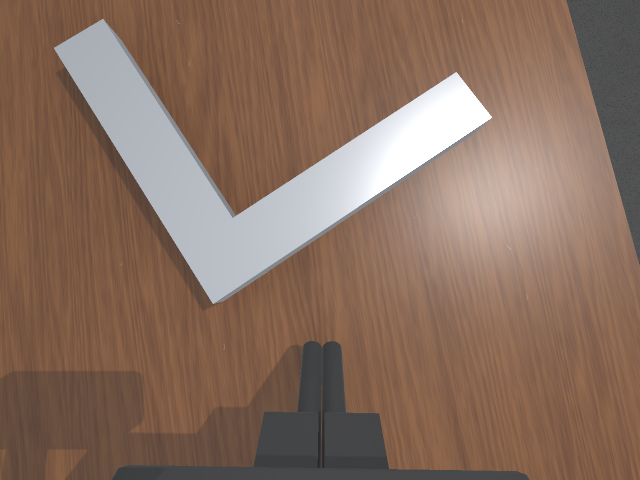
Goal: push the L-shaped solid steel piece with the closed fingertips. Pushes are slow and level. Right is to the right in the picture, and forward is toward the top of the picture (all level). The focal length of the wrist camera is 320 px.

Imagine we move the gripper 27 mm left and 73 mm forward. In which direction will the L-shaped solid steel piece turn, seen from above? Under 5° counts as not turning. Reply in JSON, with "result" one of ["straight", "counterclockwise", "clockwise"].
{"result": "straight"}

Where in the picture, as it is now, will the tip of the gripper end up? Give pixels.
(270, 208)

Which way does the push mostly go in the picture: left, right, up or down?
up

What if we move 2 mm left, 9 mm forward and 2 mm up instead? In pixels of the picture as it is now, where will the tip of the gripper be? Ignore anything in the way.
(316, 337)

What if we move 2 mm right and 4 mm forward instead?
(325, 346)
